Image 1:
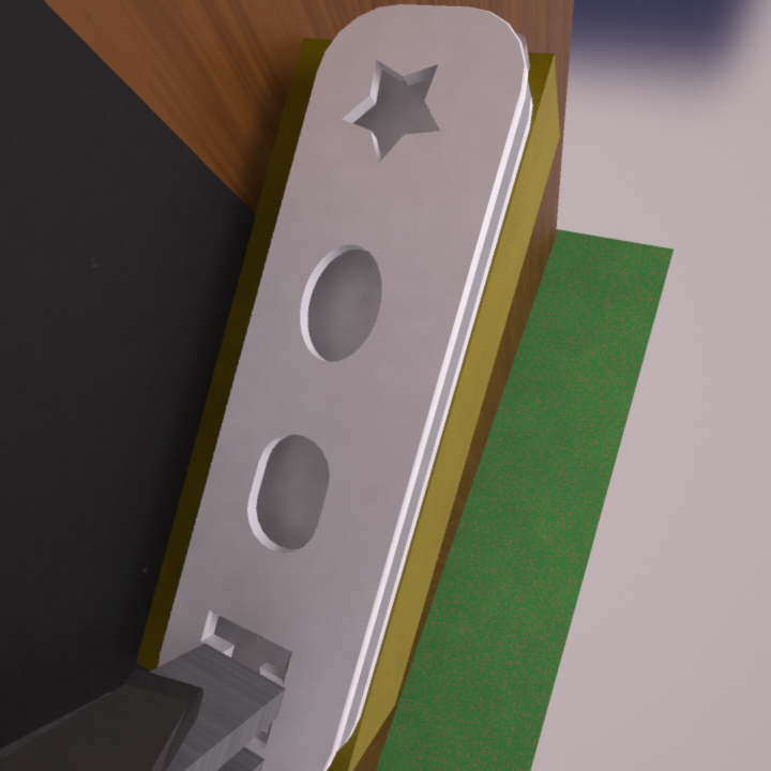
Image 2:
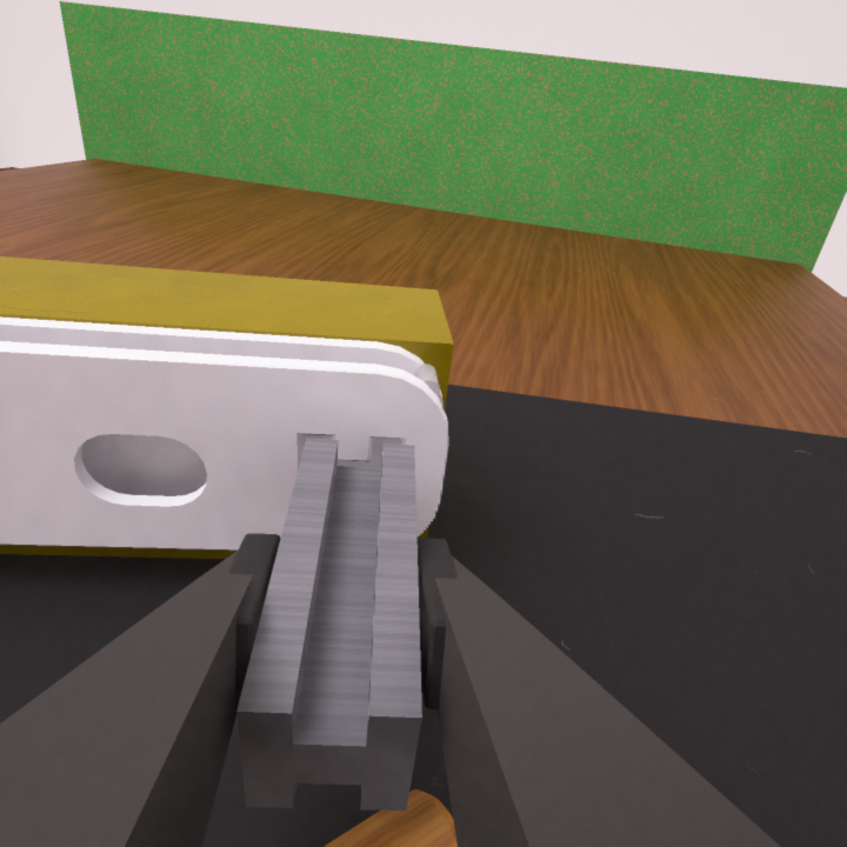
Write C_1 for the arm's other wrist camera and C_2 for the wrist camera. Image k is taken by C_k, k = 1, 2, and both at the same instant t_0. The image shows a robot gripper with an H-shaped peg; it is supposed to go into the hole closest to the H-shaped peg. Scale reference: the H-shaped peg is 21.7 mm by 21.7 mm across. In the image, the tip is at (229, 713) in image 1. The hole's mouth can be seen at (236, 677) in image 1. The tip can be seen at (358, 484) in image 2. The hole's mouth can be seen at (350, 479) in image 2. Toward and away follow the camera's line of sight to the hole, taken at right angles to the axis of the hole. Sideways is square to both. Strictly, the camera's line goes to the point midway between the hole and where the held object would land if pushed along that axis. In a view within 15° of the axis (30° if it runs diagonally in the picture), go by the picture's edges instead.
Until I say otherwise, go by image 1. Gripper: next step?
Tilt the H-shaped peg's rear end 3 degrees toward the bottom of the picture, pivoting on its tip. Shift the H-shaped peg 5 mm toward the top of the picture and 1 mm further from the camera. Then guide it straight in.
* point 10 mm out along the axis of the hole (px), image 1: (208, 698)
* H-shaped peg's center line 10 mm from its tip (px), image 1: (198, 736)
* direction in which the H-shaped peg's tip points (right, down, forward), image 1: [0.34, 0.10, 0.93]
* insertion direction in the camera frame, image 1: [0.33, 0.05, 0.94]
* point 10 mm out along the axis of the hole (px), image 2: (348, 507)
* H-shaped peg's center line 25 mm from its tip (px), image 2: (349, 572)
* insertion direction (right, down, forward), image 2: [-0.08, -0.51, 0.86]
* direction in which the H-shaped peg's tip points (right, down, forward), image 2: [-0.03, -0.53, 0.85]
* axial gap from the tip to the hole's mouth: 8 mm
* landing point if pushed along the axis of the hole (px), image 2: (358, 461)
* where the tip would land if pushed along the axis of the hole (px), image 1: (251, 694)
